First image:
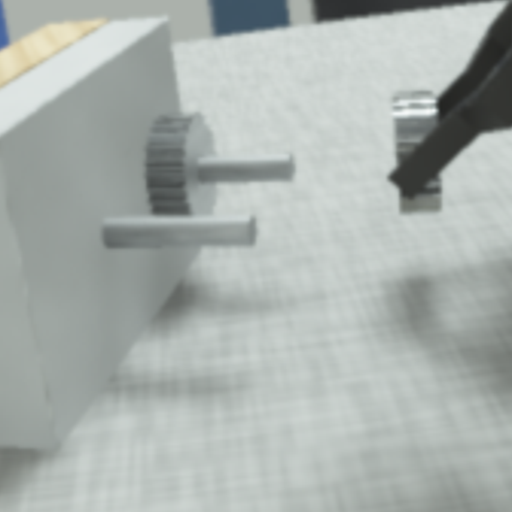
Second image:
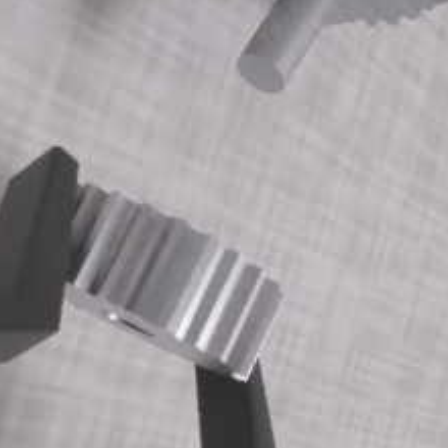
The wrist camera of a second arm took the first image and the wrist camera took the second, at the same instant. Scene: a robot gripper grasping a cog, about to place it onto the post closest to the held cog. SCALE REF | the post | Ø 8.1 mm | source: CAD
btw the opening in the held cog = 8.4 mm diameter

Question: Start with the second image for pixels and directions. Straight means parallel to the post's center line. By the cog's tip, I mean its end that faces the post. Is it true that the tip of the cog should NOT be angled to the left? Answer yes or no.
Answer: yes

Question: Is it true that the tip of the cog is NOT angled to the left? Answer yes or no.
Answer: no

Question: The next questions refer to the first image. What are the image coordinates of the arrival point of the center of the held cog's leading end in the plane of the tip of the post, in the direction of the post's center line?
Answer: [291, 157]

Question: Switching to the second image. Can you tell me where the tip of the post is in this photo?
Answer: [260, 74]

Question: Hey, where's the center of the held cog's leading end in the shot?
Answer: [164, 244]

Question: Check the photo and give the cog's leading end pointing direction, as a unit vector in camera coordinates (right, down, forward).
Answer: [0.44, -0.89, 0.13]

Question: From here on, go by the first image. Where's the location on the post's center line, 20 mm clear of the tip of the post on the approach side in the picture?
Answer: [360, 164]

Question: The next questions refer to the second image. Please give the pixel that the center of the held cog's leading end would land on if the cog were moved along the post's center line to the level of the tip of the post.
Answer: [274, 73]

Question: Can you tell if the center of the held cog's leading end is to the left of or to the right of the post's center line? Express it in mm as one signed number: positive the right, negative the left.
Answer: 1.7

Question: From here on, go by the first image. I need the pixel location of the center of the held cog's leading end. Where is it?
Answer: [395, 154]

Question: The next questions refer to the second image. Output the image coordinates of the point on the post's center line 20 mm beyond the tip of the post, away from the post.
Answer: [190, 181]

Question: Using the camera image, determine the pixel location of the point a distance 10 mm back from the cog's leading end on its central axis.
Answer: [131, 311]

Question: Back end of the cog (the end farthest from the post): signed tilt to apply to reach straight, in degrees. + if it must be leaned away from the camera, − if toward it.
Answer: -5°

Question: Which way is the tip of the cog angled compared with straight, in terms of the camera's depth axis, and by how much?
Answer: Toward the camera, 5°

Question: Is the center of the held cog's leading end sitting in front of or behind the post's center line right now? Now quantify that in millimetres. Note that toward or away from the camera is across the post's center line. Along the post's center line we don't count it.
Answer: In front, 2.3 mm

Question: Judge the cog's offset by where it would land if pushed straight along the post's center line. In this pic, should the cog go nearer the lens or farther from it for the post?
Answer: Farther

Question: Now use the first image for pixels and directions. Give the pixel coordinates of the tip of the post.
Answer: [292, 167]
